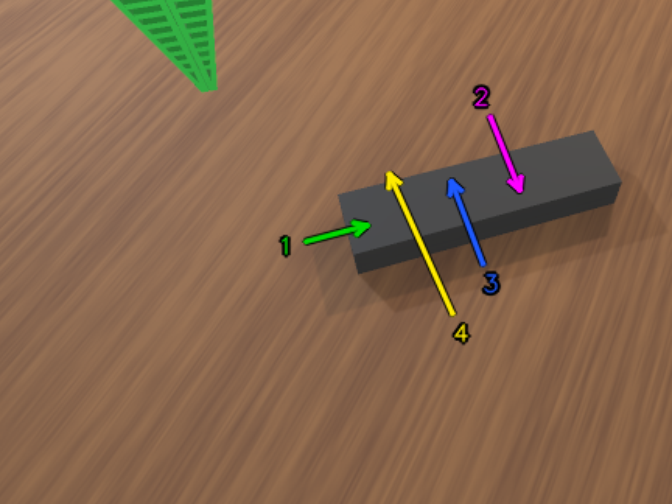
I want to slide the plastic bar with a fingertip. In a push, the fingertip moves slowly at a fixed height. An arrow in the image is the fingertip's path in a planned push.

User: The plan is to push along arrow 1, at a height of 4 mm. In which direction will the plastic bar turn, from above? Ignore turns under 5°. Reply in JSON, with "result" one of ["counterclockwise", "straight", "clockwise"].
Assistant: {"result": "straight"}
